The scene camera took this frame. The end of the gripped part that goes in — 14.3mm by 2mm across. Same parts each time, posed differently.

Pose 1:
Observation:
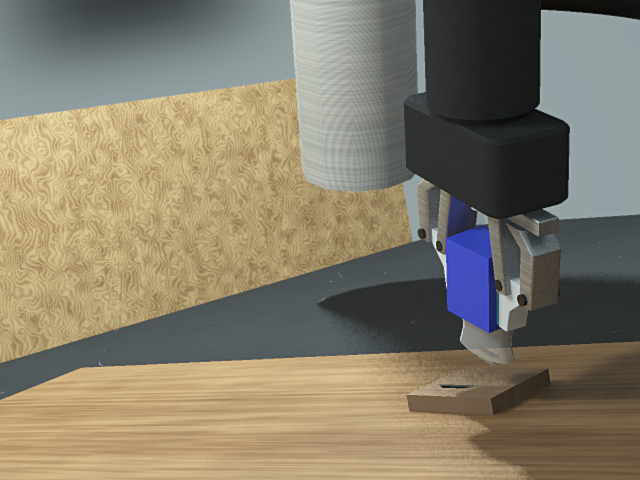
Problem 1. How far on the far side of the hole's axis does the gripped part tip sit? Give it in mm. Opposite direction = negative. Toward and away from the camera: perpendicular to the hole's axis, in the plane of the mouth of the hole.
-10.9

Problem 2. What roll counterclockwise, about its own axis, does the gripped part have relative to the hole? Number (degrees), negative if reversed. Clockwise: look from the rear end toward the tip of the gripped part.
-17

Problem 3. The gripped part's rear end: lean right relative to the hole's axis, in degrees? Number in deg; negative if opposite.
7

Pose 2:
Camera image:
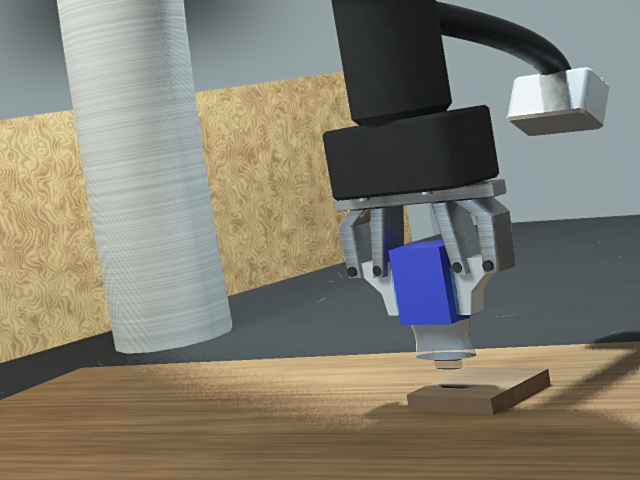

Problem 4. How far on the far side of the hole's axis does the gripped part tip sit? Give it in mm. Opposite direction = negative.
1.9

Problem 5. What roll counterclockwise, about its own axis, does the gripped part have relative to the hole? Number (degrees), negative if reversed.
2

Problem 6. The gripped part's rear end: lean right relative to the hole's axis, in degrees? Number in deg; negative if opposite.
0

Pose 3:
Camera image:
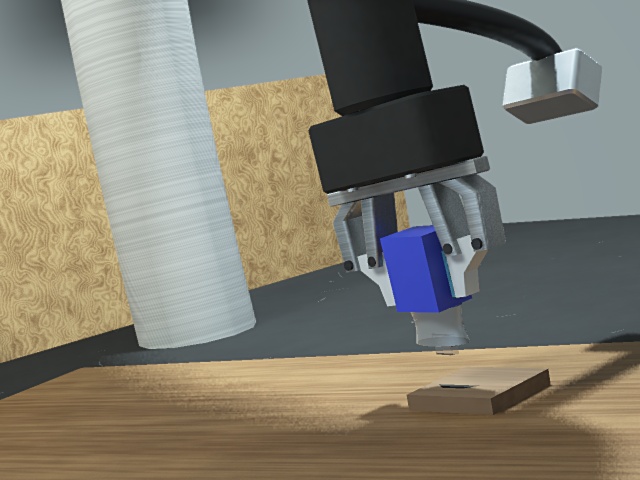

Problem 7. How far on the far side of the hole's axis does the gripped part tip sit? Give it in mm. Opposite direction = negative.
-0.2

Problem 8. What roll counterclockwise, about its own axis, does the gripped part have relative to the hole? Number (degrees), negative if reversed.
-10

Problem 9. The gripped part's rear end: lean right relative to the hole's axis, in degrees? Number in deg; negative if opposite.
-4

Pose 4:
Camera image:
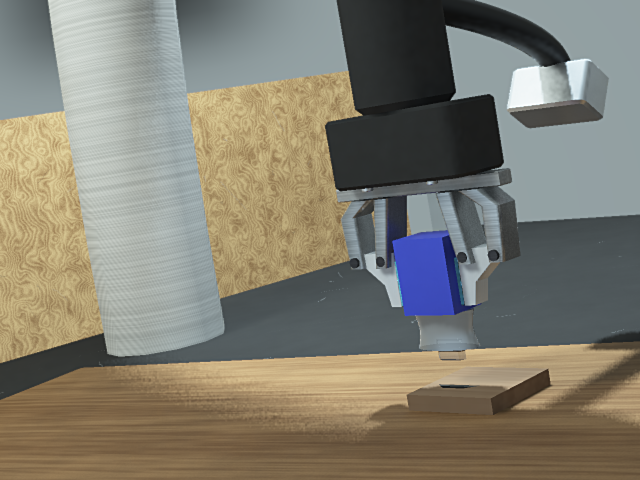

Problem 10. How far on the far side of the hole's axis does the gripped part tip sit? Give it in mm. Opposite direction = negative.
0.0

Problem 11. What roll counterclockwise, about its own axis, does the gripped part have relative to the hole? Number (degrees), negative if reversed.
0

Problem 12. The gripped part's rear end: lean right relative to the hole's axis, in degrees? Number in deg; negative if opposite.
0
